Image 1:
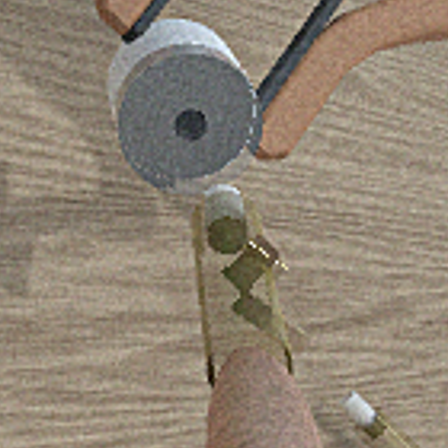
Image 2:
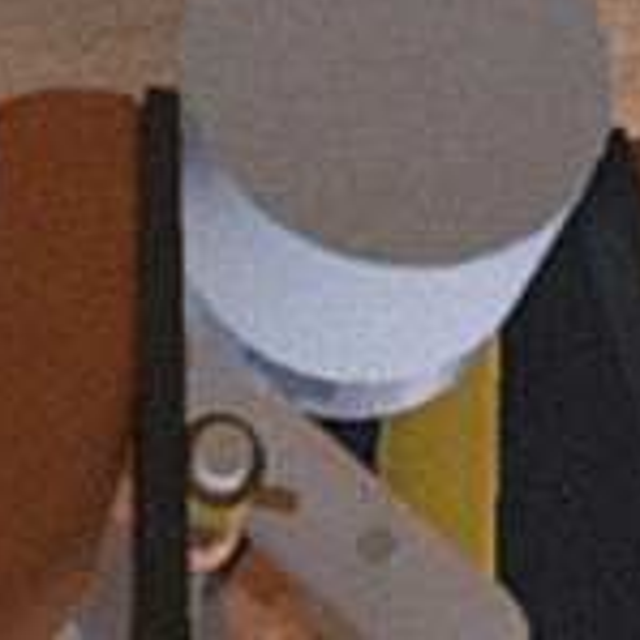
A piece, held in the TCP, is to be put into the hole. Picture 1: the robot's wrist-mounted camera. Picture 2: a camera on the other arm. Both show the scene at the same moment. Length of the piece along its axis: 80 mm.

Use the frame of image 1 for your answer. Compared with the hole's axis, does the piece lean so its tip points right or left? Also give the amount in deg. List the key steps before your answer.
Tip at (221, 202)
30 mm back along its center line: (245, 340)
If it were straight, that would be at (269, 315)
The difference has a component of 23.3 px left
At about 13.06 px/mm, that's 23.3 / 13.06 = 1.8 mm
Its back end leans asin(1.8 / 30) = 3° that way, so its tip points right
Final answer: Right, 3 deg
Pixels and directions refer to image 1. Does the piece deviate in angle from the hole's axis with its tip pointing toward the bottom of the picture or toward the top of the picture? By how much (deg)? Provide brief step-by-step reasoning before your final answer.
Tip at (221, 202)
30 mm back along its center line: (245, 340)
If it were straight, that would be at (269, 315)
The difference has a component of 25.8 px toward the bottom of the picture
At about 12.14 px/mm, that's 25.8 / 12.14 = 2.1 mm
Its back end leans asin(2.1 / 30) = 4° that way, so its tip points toward the top of the picture
Final answer: Up, 4 deg
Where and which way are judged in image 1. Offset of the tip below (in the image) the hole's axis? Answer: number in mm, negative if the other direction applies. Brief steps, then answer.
Tip at (221, 202), hole at (190, 125)
Gap along the axis ≈ 42.7 mm
Pushed straight in, it lands at (179, 100)
Its miss has a component of 25.0 px toward the top of the picture
Scale that way ≈ 8.03 px/mm
Offset = 25.0 / 8.03 = 3.1 mm
Final answer: -3.1
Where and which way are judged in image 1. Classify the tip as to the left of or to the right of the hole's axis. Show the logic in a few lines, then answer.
Tip at (221, 202), hole at (190, 125)
Gap along the axis ≈ 42.7 mm
Pushed straight in, it lands at (179, 100)
Its miss has a component of 12.1 px left
Scale that way ≈ 8.26 px/mm
Offset = 12.1 / 8.26 = 1.5 mm
Final answer: Left
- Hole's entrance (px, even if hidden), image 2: (337, 237)
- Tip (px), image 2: (224, 450)
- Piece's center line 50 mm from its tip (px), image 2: (194, 523)
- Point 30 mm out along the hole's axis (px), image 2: (287, 386)
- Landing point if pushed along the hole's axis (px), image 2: (274, 258)
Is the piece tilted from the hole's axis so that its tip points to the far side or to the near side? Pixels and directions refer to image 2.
Near side
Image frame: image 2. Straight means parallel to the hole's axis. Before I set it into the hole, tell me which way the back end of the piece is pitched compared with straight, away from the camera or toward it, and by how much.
Away from the camera by 5°
